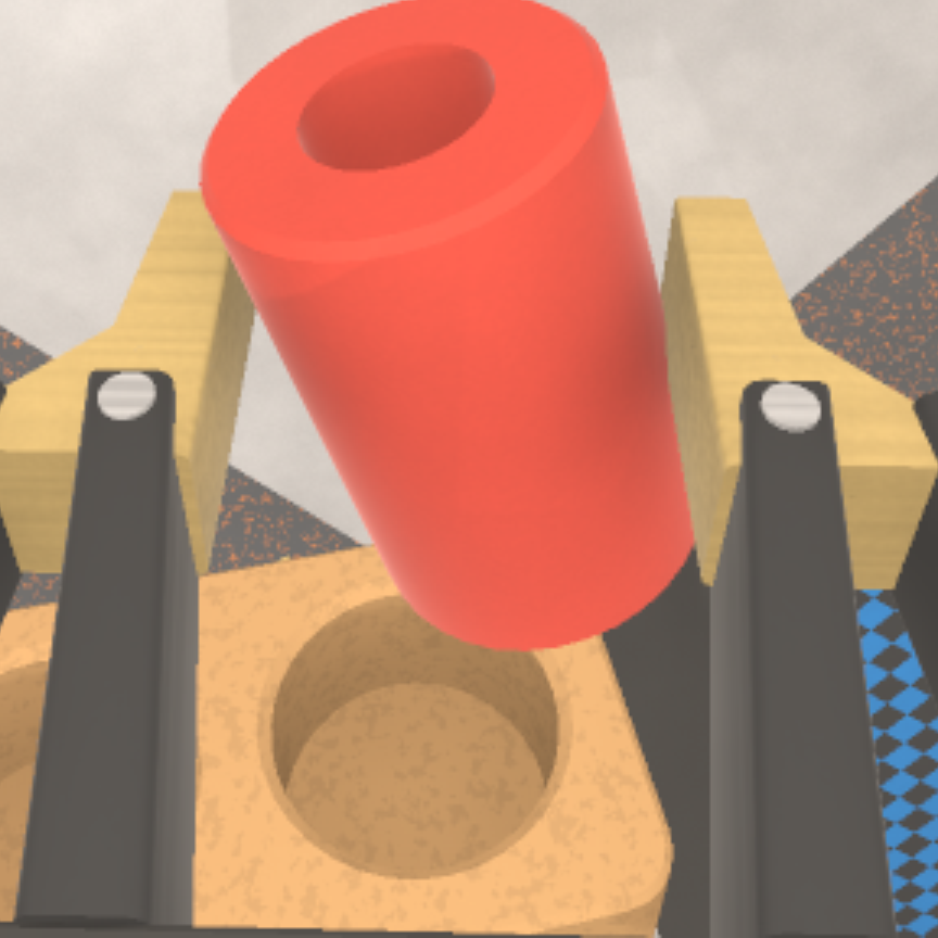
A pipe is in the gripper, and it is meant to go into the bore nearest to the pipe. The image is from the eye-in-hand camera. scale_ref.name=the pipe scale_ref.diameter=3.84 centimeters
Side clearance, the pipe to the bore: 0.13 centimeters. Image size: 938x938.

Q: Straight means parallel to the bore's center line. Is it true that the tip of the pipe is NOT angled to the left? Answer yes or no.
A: yes
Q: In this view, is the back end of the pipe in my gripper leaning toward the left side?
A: Yes
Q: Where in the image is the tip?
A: [538, 499]
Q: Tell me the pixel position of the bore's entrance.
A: [414, 713]
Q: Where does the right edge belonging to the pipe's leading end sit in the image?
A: [703, 478]
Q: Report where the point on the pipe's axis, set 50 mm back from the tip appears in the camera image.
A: [421, 176]
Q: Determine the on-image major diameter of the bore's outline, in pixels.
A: 289 px
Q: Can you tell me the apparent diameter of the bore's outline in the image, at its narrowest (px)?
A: 275 px
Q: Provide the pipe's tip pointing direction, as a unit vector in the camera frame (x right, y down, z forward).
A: [0.27, 0.76, 0.59]
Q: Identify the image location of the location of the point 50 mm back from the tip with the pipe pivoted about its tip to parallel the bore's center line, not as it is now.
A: [565, 165]
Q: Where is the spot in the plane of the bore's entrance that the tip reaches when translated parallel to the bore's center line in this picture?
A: [519, 723]
